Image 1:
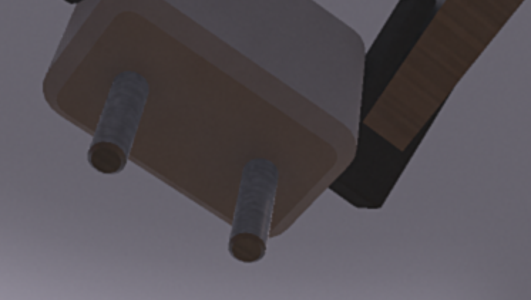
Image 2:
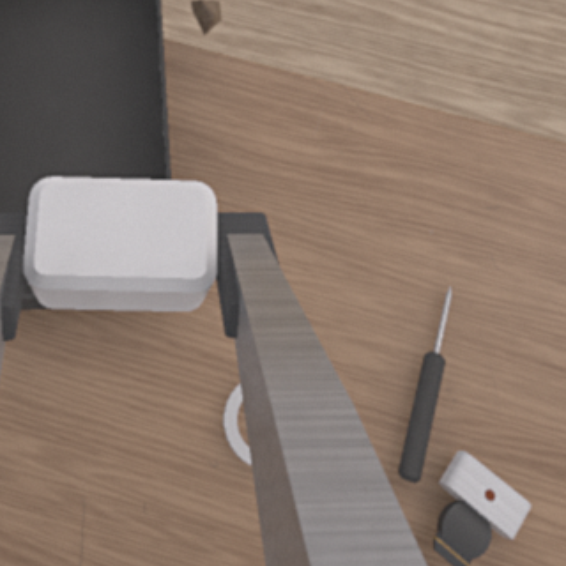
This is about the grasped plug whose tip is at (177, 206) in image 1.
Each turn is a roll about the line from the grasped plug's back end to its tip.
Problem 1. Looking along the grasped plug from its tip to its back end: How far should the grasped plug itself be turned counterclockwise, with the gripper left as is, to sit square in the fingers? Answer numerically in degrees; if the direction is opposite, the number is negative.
-1.8
